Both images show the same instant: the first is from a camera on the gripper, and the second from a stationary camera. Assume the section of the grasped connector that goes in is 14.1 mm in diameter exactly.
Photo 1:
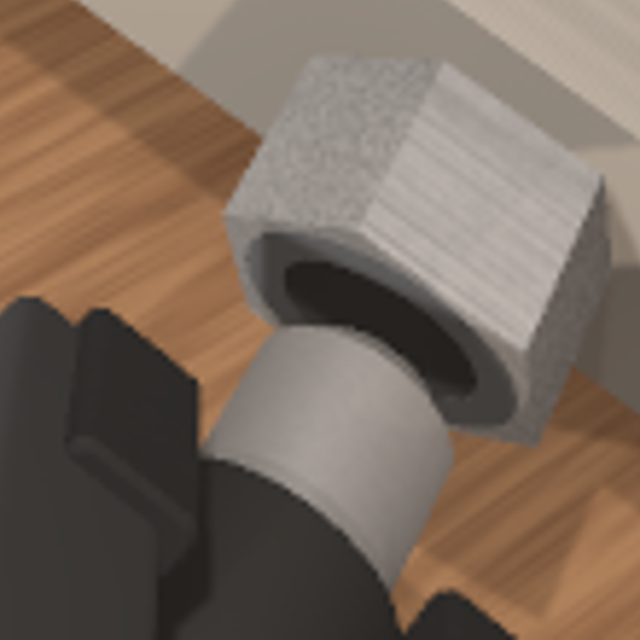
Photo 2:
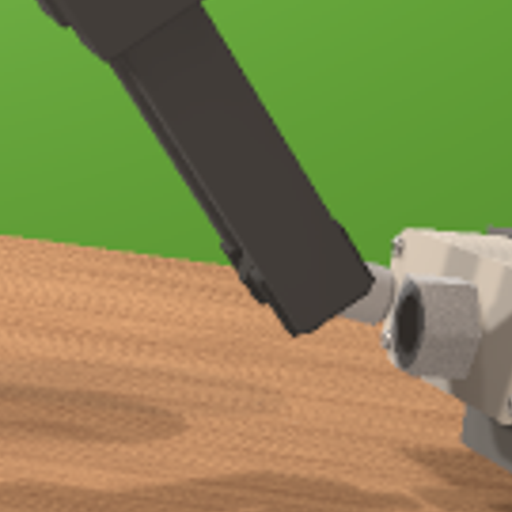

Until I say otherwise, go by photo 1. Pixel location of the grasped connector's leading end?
[367, 384]
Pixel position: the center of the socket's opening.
[378, 330]
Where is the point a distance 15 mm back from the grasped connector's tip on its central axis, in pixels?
[260, 581]
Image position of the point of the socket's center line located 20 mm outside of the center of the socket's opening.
[240, 610]
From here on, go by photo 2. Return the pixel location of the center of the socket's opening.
[408, 324]
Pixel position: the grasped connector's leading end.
[388, 299]
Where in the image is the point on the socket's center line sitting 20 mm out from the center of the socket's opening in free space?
[329, 319]
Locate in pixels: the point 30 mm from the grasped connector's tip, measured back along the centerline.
[270, 265]
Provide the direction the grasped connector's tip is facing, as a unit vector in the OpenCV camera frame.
[0.92, 0.23, 0.32]
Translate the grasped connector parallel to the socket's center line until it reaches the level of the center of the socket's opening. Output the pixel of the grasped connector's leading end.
[411, 300]
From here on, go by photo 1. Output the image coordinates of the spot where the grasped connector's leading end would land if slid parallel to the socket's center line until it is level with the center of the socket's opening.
[404, 308]
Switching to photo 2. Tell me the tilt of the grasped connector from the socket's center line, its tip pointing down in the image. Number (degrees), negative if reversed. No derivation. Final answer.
11
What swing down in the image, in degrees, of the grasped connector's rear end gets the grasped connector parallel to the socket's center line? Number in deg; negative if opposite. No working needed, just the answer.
11
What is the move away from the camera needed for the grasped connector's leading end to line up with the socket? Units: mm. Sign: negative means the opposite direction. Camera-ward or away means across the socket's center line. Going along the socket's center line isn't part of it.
0
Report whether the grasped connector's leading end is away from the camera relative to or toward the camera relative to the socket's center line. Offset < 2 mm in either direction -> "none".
none
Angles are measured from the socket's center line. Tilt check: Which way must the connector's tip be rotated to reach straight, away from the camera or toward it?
The tip must be rotated 3° away from the camera.
